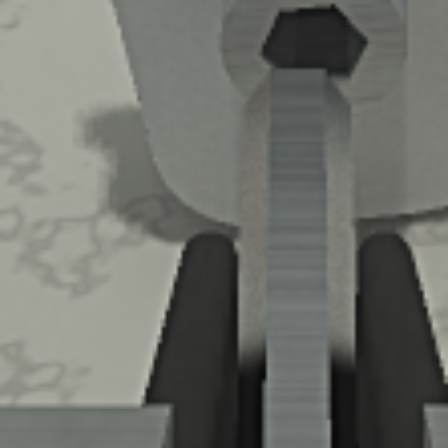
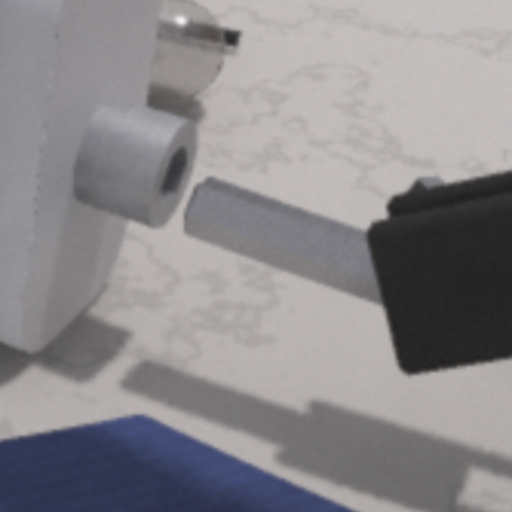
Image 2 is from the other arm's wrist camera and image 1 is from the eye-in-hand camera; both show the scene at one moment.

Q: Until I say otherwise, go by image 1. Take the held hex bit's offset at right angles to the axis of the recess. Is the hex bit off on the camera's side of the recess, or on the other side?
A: the other side

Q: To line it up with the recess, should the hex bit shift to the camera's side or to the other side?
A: the camera's side

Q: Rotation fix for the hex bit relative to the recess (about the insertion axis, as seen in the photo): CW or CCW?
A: CCW

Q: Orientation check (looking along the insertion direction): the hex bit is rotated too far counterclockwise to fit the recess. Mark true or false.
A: False

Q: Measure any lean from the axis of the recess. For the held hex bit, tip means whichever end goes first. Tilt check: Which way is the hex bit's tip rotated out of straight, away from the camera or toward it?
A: The tip is rotated 2° toward the camera.

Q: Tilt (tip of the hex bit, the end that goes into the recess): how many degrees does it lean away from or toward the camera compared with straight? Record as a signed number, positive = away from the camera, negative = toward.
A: -2°
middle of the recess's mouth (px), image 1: (313,47)
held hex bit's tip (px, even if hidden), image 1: (297,101)
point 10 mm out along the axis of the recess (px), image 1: (311,124)
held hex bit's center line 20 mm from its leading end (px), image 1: (297,278)
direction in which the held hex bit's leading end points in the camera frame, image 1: [0.00, -0.69, 0.72]
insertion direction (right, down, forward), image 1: [0.02, -0.66, 0.75]
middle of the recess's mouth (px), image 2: (174,175)
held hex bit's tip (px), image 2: (194,203)
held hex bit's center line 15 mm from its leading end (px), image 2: (301,242)
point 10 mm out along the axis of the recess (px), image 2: (245,198)
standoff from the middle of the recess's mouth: 3.8 mm
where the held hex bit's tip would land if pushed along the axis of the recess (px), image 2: (167,194)
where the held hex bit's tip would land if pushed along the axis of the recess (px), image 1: (298,72)

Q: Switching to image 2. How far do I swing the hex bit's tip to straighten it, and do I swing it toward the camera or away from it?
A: 2°, away from the camera

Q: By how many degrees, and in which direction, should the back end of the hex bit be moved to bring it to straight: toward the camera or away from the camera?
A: 2°, toward the camera
